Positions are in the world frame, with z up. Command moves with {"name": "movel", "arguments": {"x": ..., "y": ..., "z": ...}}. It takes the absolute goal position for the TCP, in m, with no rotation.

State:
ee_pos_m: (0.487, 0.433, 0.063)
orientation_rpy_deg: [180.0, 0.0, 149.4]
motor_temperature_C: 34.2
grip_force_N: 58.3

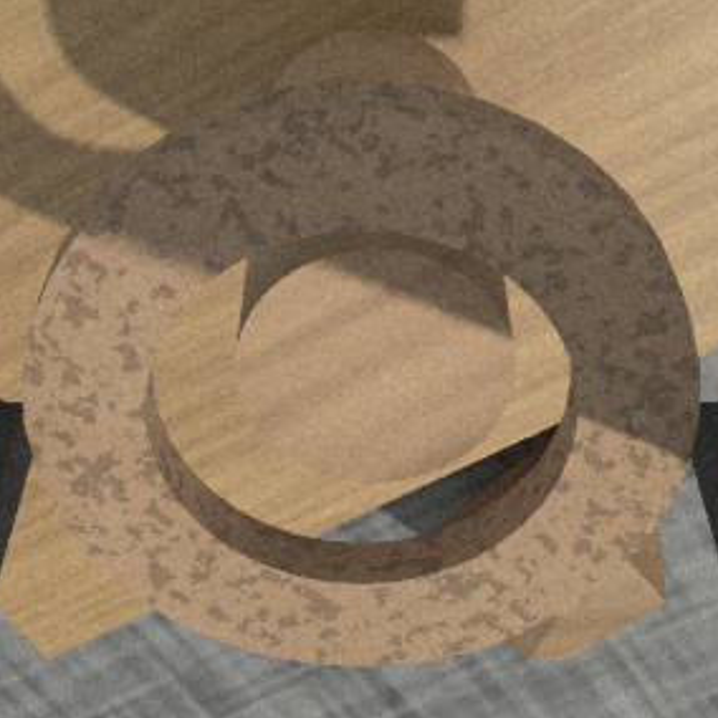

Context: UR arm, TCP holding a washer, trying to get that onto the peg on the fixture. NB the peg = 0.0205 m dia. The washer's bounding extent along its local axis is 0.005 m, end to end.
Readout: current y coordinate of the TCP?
0.433 m

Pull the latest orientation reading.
[180.0, 0.0, 149.4]

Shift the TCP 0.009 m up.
{"name": "movel", "arguments": {"x": 0.487, "y": 0.433, "z": 0.072}}
